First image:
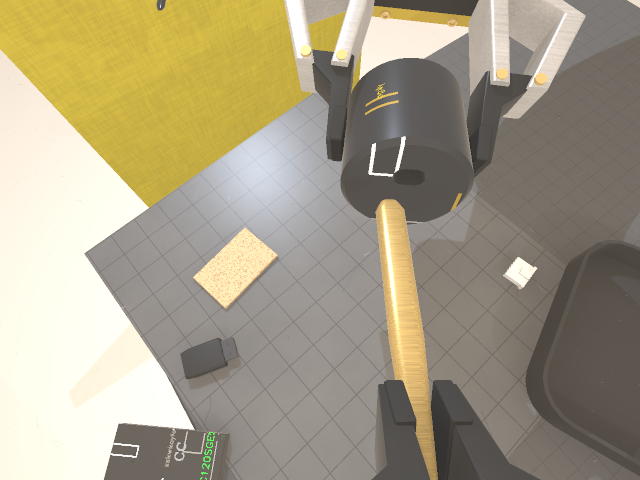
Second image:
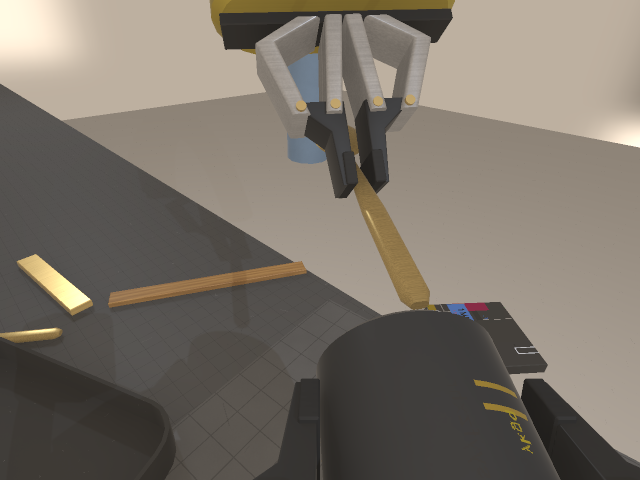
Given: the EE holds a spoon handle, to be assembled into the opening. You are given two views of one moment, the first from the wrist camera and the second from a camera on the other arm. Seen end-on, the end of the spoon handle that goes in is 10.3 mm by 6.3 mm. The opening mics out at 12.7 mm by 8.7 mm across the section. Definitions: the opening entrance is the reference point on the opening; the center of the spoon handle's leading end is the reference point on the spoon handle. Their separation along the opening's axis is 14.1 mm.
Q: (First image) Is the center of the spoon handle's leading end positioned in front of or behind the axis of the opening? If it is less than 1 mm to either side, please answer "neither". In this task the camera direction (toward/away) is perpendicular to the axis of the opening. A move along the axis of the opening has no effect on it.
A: in front
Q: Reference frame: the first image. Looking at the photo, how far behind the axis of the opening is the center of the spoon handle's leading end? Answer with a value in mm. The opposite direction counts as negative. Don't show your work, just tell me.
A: -2.5
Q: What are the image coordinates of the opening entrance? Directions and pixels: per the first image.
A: (409, 177)
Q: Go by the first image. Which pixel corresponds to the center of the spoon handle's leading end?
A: (388, 202)
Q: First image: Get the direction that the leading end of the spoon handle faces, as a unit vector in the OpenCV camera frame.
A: [-0.01, -0.84, 0.54]
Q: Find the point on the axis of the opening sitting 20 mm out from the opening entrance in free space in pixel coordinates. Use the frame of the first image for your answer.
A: (410, 219)
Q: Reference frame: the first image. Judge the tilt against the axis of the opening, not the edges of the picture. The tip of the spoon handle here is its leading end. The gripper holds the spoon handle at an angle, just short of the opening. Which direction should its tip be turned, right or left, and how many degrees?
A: Right, 6 degrees
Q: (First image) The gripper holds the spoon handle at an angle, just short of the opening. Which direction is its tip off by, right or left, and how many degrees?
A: Left, 6 degrees
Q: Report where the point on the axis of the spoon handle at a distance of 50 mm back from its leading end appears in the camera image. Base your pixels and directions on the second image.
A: (374, 213)
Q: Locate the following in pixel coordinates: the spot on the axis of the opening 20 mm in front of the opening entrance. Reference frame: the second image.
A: (390, 294)
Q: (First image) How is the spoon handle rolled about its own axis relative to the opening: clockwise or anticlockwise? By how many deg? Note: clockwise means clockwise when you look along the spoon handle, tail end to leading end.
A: clockwise, 1°
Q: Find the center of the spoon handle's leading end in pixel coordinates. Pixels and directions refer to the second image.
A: (419, 305)
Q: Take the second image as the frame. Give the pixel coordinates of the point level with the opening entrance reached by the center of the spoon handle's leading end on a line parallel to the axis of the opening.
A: (432, 343)
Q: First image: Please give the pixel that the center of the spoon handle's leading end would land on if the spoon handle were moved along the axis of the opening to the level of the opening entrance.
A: (389, 173)
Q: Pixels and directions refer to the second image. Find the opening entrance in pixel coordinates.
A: (405, 346)
